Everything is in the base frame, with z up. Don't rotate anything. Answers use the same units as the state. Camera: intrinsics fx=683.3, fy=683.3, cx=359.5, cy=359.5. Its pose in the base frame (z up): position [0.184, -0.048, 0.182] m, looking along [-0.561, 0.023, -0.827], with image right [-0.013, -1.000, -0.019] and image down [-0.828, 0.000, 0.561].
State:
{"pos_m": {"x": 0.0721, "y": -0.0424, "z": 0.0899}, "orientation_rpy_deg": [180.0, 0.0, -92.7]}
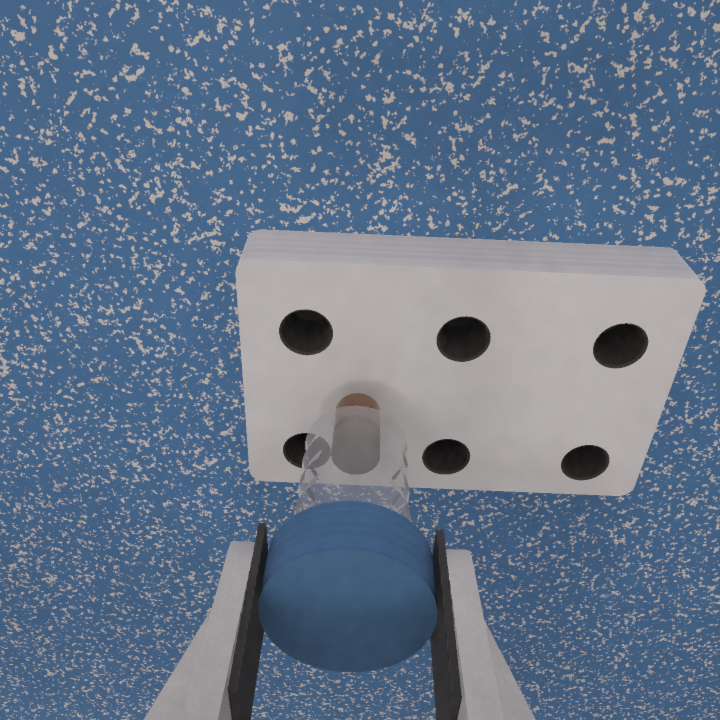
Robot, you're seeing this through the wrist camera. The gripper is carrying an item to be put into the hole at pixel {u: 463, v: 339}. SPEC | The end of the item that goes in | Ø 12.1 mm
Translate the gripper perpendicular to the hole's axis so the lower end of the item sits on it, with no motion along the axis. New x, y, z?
{"x": 0.0930, "y": -0.0697, "z": 0.0899}

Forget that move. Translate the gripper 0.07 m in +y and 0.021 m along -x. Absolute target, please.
{"x": 0.0511, "y": 0.0276, "z": 0.0899}
